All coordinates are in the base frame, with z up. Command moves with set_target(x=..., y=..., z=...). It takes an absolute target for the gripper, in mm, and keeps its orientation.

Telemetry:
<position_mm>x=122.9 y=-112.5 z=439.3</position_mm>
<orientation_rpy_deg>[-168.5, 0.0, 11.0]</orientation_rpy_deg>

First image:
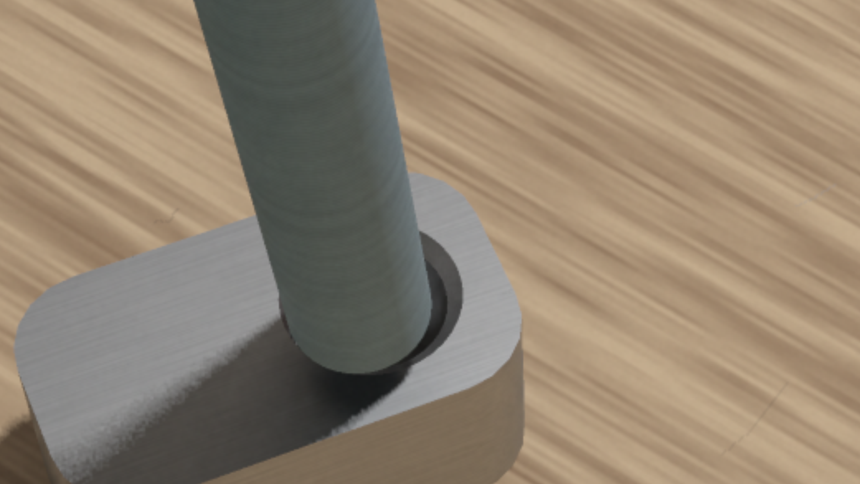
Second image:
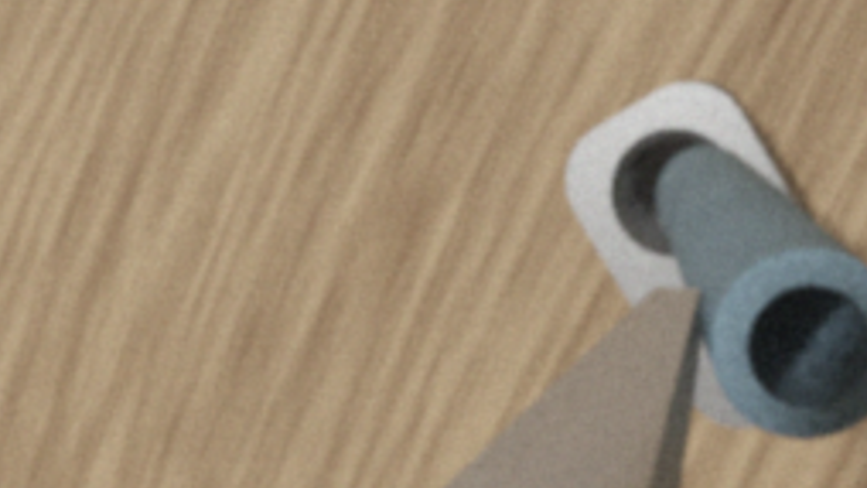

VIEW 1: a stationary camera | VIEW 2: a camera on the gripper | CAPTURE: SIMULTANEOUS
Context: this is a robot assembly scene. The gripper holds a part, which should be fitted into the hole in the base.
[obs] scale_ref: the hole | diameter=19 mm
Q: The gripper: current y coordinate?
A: -112.5 mm
